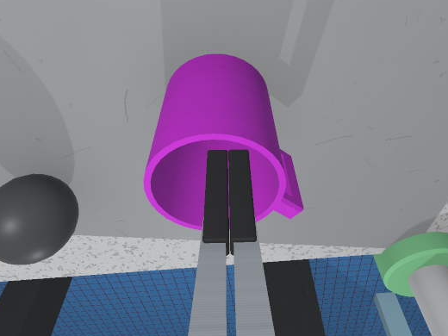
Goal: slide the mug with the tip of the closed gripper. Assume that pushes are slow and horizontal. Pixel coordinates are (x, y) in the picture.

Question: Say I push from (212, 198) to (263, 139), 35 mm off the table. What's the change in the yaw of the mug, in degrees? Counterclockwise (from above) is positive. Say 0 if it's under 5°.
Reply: 34
